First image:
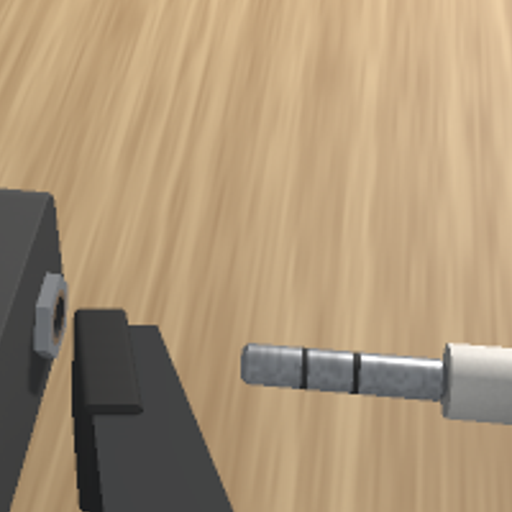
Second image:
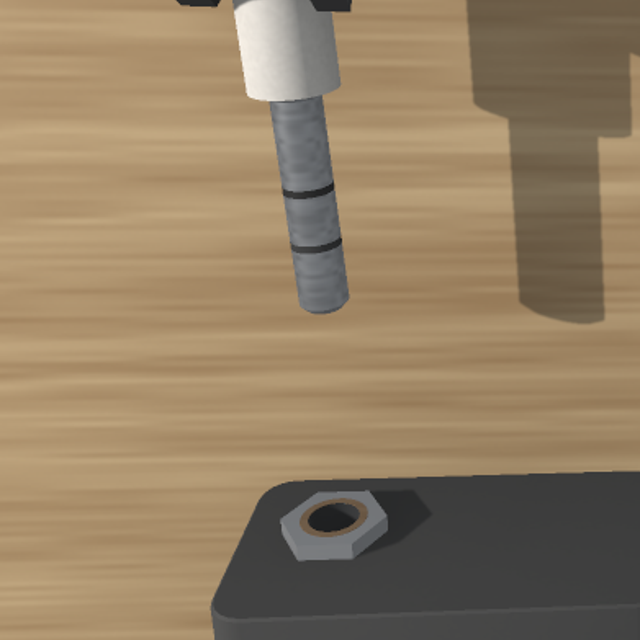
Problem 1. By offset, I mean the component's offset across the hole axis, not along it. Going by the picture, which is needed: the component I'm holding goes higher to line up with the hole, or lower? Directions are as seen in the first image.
higher
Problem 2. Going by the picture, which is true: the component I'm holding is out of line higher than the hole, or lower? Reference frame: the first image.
lower
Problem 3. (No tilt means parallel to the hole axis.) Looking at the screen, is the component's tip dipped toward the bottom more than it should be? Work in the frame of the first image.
Yes
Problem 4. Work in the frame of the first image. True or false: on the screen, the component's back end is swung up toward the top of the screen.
True
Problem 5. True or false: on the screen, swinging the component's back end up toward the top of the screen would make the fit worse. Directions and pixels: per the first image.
True
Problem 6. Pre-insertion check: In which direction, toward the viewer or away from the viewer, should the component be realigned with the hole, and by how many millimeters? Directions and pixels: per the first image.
Toward the viewer, 4.4 mm
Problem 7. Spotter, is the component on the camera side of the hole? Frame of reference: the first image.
No
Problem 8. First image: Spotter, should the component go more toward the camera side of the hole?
Yes
